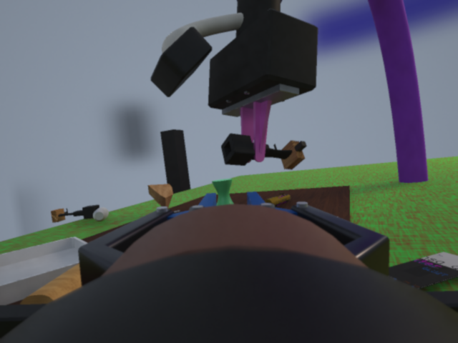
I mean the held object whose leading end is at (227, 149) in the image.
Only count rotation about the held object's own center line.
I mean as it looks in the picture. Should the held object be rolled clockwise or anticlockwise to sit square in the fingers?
clockwise
